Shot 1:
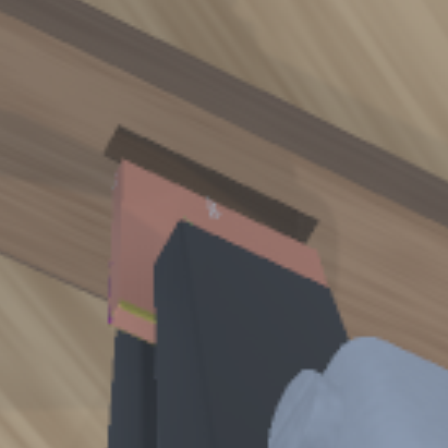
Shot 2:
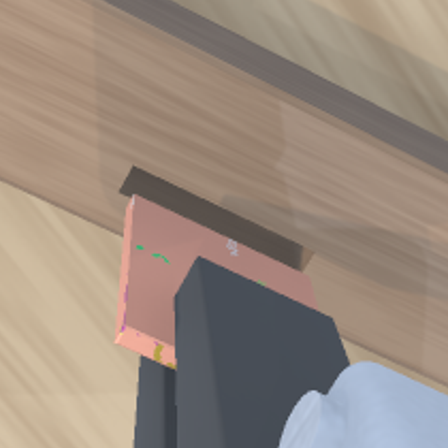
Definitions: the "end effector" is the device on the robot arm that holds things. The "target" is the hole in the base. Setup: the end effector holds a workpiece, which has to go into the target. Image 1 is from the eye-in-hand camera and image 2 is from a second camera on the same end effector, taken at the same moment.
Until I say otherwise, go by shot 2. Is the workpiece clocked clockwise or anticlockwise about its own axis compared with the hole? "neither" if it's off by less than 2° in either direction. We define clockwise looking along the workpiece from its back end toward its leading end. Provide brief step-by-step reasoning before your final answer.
Across its leading end, its midline runs from (130, 200) to (305, 282)
Matched to the hole, that would run from (130, 200) to (305, 282)
So it's rolled about 0°
So: neither
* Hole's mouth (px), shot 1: (212, 188)
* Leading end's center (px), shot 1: (216, 212)
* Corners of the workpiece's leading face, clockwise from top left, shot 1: (123, 158), (316, 249), (307, 264), (114, 174)
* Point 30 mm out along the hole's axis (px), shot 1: (230, 321)
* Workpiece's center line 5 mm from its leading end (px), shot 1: (219, 232)
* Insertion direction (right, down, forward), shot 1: [-0.05, -0.30, 0.95]
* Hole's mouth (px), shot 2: (217, 222)
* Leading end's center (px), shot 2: (218, 241)
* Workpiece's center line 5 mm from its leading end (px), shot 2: (220, 260)
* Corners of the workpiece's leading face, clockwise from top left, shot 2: (134, 192), (309, 275), (300, 289), (126, 207)
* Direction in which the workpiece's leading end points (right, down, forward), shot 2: [-0.04, -0.30, 0.95]
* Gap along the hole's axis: 6.2 mm
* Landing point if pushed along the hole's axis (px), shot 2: (216, 221)
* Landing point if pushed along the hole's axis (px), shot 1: (213, 189)
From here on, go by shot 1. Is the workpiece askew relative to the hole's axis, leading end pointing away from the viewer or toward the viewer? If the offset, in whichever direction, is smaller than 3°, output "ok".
ok
